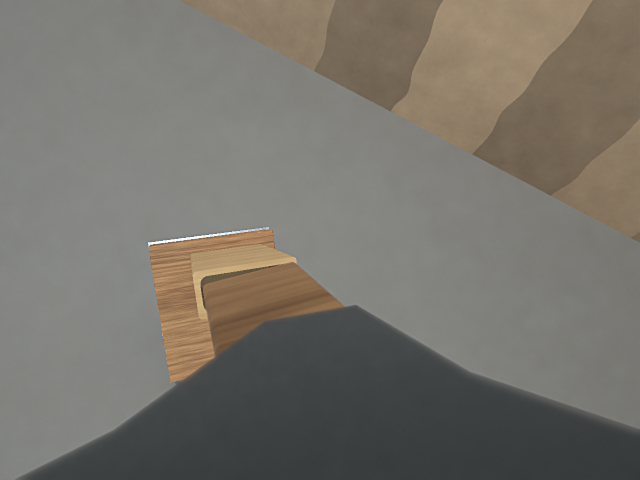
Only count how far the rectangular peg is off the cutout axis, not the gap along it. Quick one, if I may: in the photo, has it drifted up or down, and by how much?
Up, 1.8 mm
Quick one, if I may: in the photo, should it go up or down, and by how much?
Down, 1.8 mm
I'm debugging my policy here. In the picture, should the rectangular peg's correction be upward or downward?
Downward
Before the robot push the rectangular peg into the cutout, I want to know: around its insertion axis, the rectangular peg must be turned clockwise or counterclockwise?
Clockwise
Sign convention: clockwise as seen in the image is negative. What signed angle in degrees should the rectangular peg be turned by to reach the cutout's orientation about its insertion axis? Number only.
-6
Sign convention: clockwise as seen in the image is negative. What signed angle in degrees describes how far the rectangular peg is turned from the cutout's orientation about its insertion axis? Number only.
6
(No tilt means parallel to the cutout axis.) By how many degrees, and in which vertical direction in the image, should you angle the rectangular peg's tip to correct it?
7° down
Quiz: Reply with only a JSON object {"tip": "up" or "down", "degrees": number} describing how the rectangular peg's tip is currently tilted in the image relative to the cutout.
{"tip": "up", "degrees": 7}
